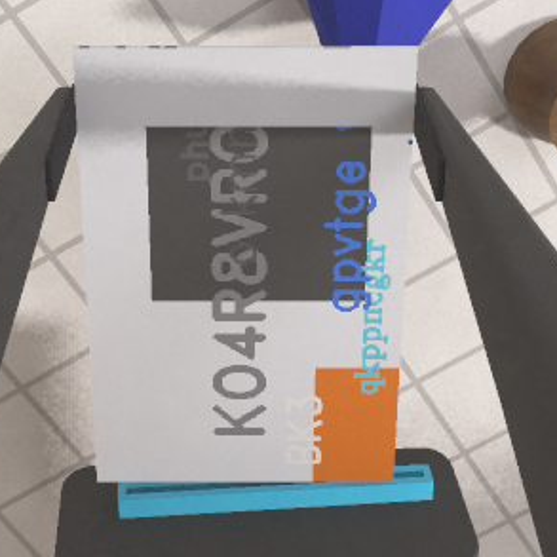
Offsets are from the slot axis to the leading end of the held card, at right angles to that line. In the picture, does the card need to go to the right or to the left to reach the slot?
It needs to go to the right.

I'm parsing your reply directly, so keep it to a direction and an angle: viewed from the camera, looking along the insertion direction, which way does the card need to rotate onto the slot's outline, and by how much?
counterclockwise 4°

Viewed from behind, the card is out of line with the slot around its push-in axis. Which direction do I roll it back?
Counterclockwise

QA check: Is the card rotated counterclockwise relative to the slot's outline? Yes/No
No
